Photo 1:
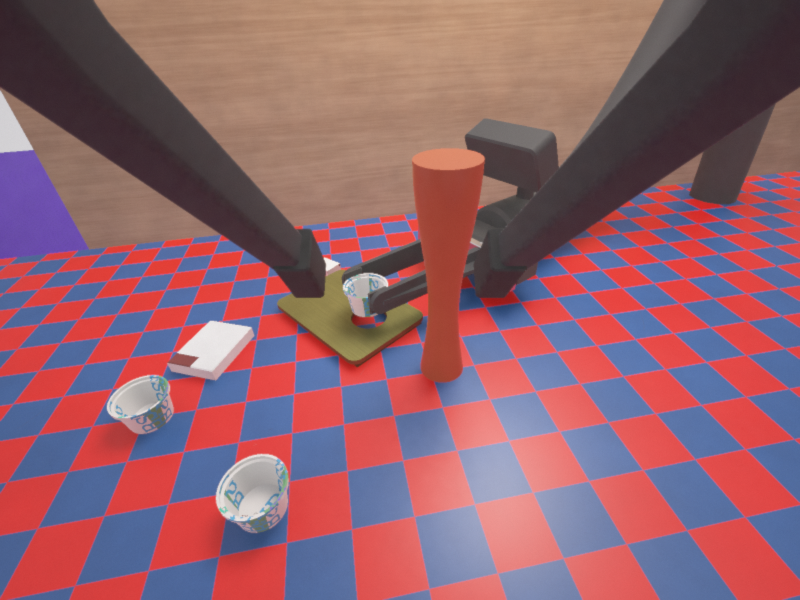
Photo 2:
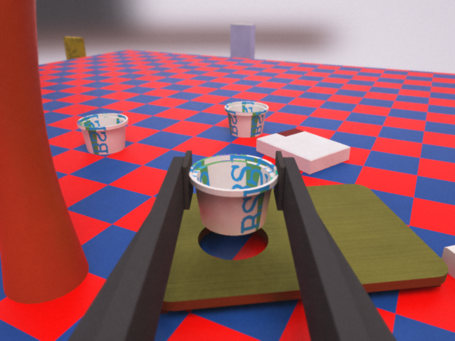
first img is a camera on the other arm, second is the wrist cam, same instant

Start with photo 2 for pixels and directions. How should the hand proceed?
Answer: It's lined up and straight, so guide it straight in.
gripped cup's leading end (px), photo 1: [367, 307]
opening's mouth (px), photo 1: [368, 316]
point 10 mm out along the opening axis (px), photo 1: [367, 305]
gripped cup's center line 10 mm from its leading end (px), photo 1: [366, 295]
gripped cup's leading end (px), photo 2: [233, 217]
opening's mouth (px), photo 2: [233, 238]
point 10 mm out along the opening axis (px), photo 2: [233, 214]
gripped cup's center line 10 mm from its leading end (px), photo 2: [233, 192]
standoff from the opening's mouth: 9 mm
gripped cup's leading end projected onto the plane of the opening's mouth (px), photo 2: [233, 238]
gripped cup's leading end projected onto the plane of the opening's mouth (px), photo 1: [368, 316]
